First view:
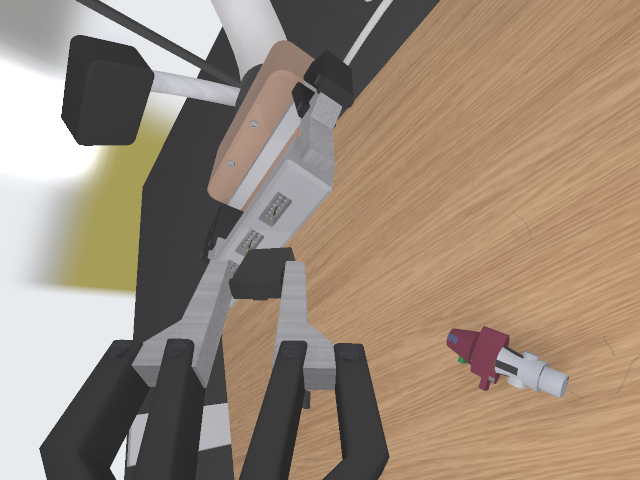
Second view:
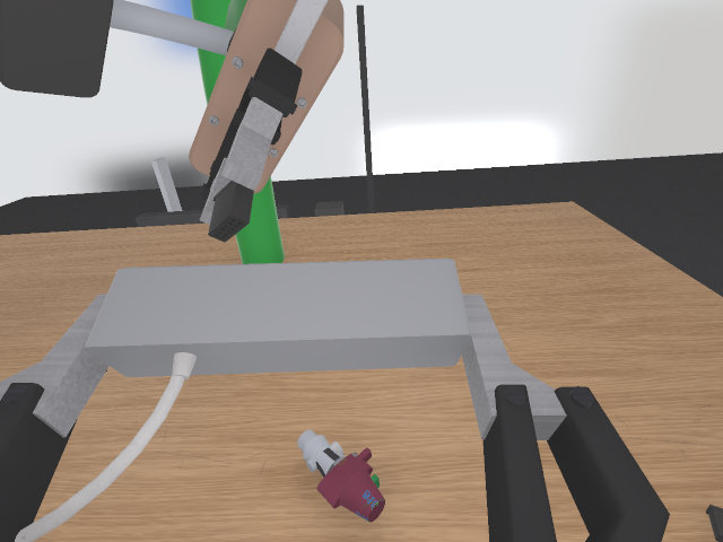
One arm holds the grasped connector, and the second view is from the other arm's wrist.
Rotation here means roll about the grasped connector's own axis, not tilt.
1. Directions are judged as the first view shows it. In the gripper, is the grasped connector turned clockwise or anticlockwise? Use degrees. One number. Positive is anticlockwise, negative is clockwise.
11

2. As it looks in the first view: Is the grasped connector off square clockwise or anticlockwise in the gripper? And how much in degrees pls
11° anticlockwise

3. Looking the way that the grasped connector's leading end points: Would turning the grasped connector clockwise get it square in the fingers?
Yes

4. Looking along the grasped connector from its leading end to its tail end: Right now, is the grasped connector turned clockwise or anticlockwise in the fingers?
Clockwise
